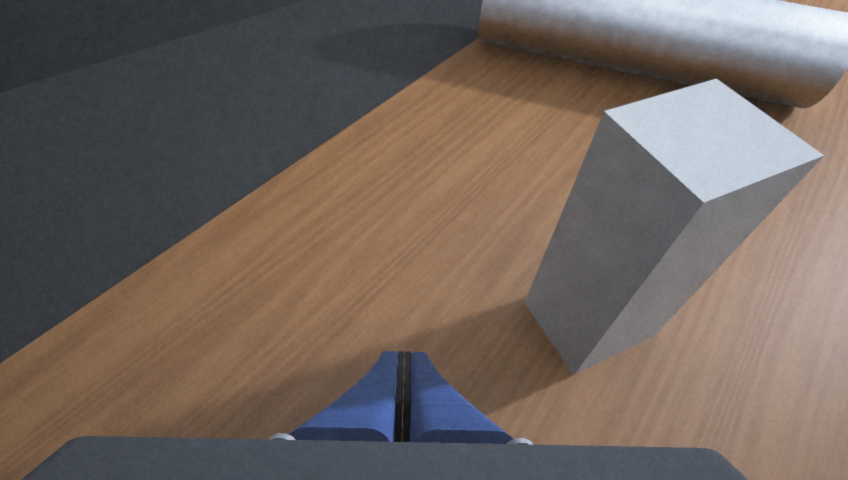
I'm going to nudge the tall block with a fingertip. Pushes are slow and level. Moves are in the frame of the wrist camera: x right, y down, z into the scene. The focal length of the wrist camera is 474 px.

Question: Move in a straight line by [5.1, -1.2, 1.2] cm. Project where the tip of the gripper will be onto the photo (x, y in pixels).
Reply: [590, 327]

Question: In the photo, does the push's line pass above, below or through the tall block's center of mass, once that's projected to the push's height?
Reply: Below it

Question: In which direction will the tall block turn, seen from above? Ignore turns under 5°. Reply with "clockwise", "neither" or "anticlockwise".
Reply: anticlockwise

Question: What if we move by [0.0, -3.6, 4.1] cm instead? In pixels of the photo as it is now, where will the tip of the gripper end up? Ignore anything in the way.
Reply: [409, 238]
